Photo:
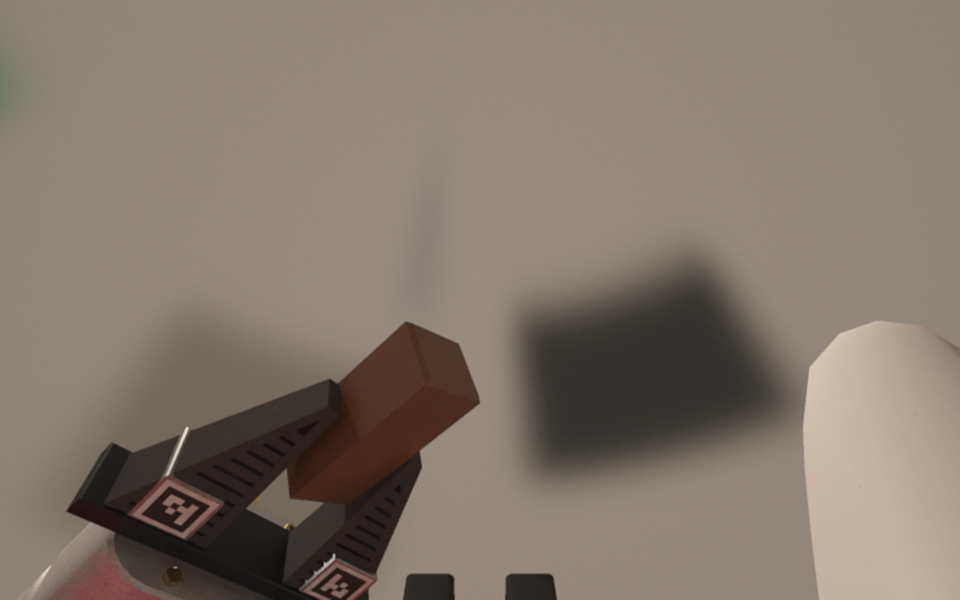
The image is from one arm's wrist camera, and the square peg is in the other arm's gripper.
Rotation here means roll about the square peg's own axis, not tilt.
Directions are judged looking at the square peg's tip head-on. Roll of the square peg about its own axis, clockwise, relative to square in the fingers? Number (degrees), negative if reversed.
-20

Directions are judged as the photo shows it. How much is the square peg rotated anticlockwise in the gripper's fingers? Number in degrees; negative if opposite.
20
